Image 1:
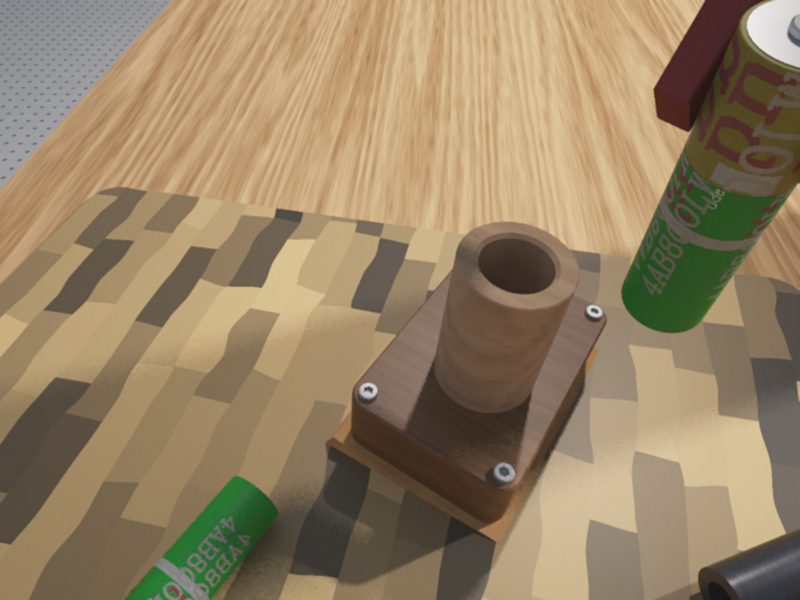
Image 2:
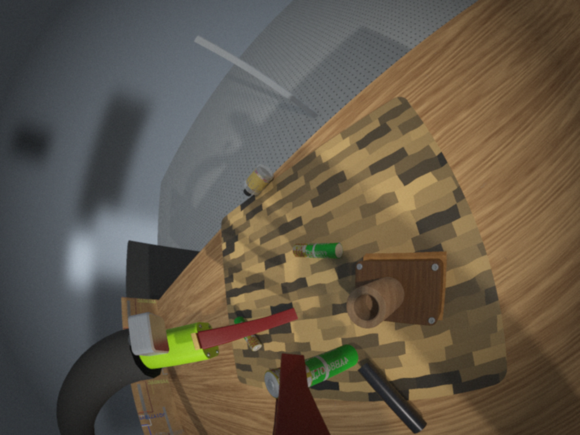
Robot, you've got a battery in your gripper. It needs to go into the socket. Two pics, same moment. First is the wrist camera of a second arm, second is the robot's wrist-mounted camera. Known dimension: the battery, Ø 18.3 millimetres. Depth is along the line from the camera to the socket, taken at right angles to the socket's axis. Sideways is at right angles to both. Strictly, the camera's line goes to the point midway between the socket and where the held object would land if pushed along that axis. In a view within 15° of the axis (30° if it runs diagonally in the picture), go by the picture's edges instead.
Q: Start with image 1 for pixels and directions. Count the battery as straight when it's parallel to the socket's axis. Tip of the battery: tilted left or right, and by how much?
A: Right by 3°
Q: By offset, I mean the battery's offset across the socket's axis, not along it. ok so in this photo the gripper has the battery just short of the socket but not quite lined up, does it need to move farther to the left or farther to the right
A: farther to the left
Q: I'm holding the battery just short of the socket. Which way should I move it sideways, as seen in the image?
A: Left.
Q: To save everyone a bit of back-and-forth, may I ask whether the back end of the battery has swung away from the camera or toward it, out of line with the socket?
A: Toward
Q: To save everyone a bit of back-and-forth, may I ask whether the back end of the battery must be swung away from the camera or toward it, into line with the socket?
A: Away
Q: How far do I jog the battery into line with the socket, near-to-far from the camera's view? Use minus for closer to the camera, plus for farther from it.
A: +7 mm
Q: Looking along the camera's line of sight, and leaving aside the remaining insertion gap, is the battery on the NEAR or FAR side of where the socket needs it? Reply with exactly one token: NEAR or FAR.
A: NEAR
